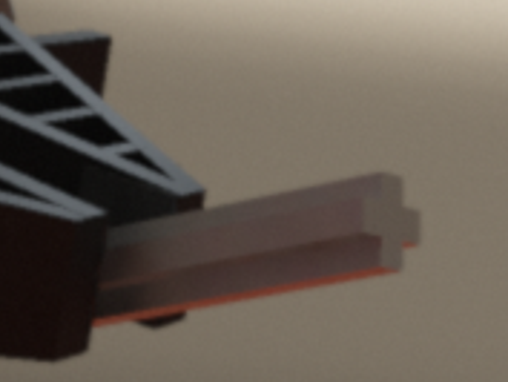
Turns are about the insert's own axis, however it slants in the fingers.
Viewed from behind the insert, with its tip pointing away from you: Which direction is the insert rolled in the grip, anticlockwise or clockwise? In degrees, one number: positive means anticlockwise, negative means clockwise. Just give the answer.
18.3

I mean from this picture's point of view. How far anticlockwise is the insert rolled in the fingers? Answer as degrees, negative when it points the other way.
-18.3

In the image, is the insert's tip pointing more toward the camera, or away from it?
Toward

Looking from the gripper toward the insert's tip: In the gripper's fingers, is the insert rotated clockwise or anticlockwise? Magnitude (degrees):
Anticlockwise, 18.3°
